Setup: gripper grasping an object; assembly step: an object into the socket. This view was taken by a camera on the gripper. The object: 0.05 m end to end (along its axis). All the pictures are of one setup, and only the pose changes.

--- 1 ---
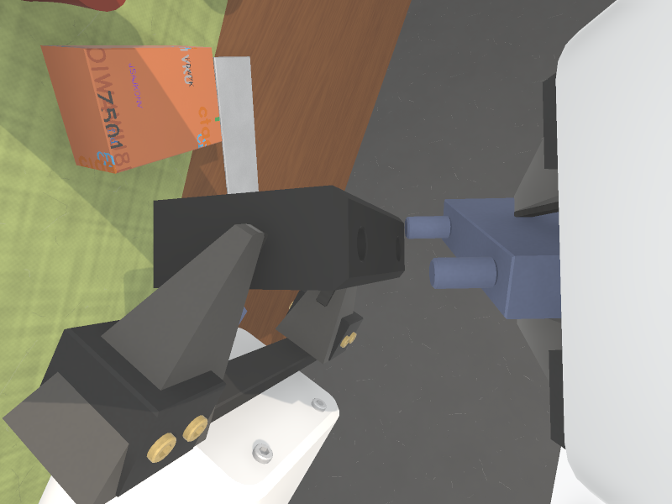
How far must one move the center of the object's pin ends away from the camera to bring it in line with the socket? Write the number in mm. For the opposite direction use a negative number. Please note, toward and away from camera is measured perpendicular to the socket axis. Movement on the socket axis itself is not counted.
-4.2
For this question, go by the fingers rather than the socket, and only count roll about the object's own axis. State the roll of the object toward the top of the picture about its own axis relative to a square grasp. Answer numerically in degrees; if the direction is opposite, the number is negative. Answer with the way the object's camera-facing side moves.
-21

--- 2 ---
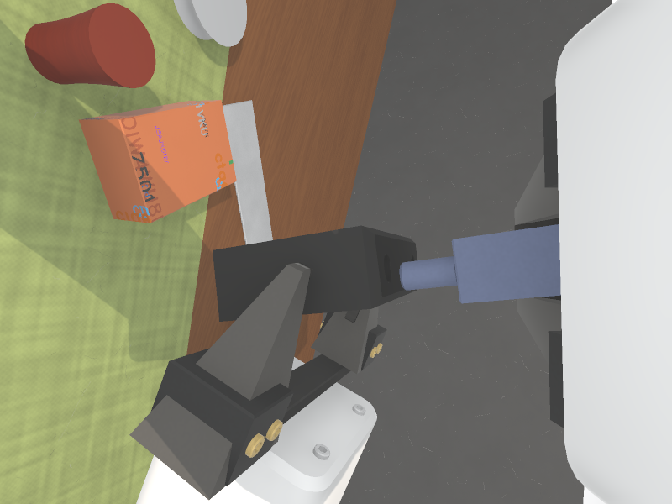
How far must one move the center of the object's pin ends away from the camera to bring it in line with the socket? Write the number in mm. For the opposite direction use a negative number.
6.9
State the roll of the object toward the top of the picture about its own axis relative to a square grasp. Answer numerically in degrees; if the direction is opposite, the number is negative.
0

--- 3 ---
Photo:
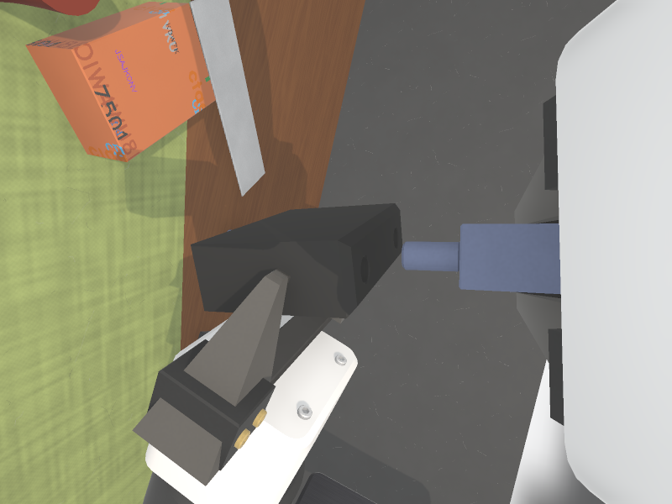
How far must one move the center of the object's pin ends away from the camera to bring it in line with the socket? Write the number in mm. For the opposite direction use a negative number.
6.4
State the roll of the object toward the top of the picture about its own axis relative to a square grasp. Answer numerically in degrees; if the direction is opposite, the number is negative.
0
